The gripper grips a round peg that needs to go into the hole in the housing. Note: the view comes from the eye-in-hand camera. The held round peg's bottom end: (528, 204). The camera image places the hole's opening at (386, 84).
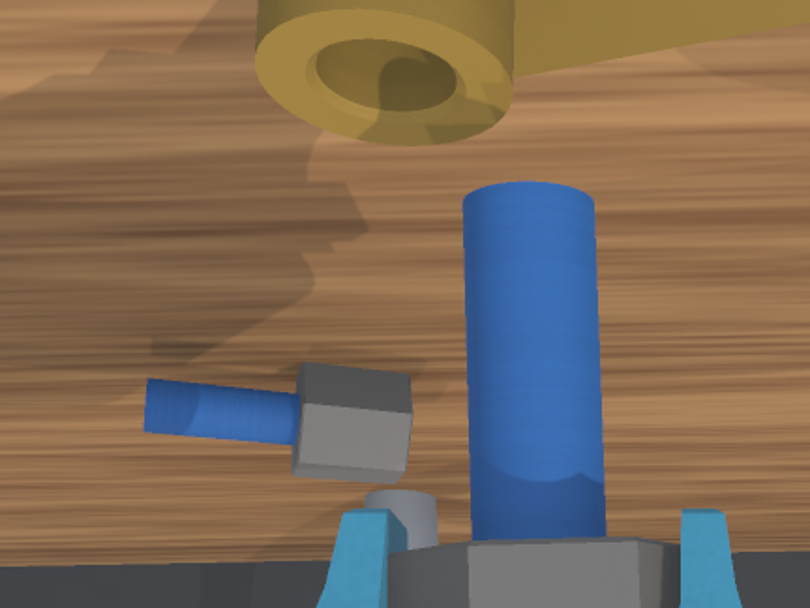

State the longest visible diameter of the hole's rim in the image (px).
143
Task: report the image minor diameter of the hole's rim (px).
72
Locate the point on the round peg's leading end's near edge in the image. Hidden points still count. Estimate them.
(533, 181)
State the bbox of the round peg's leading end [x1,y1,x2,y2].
[462, 181, 594, 225]
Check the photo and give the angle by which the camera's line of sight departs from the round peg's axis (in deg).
71
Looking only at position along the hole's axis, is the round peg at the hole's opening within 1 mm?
No
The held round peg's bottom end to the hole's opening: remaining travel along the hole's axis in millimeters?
13.6 mm
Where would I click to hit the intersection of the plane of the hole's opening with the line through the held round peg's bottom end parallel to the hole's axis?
(530, 78)
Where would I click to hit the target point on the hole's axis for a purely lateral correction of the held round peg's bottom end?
(381, 209)
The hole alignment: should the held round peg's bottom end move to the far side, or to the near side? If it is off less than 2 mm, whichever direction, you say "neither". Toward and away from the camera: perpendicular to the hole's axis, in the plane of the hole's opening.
Far side
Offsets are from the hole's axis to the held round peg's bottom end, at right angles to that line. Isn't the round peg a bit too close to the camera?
Yes
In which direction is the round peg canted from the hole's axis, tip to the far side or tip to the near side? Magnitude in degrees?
7° to the near side
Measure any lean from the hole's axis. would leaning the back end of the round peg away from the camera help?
no
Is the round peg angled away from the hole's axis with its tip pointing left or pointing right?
Left
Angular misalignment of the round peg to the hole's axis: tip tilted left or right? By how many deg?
3° left
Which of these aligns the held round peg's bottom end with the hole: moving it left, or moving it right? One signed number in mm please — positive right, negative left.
-14.1
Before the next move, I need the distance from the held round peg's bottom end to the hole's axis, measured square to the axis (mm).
14.5
